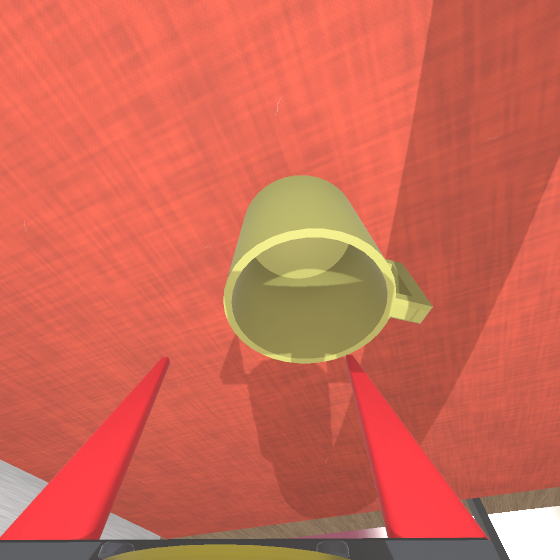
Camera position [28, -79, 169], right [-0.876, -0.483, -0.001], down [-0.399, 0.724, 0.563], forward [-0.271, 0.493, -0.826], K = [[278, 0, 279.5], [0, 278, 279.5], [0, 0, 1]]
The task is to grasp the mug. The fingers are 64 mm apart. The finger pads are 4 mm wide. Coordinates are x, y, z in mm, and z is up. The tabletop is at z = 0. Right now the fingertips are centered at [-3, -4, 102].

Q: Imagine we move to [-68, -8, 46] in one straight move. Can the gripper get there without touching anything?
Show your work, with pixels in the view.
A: Path of the gripper's tip: [257, 358] to [366, 314]
Height above the table: 102 mm to 46 mm
After 61 mm, a finger hits the mug at [410, 320].
Answer: No
